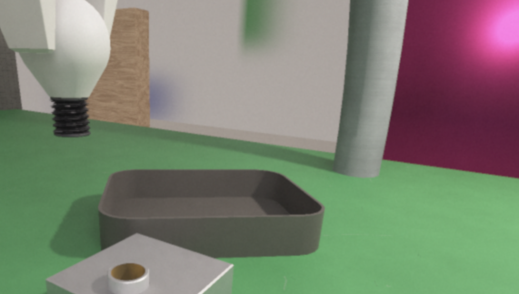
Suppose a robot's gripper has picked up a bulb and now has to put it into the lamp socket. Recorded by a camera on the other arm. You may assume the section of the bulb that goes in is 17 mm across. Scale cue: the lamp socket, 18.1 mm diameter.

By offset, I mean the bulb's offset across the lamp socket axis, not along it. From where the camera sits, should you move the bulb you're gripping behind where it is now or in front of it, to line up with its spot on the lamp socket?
In front
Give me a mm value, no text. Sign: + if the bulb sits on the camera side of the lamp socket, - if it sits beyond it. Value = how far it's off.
-7.3
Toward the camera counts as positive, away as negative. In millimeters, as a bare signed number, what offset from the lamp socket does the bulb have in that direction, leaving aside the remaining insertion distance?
-7.3
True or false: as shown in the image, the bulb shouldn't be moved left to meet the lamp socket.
True
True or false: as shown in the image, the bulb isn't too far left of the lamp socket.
False
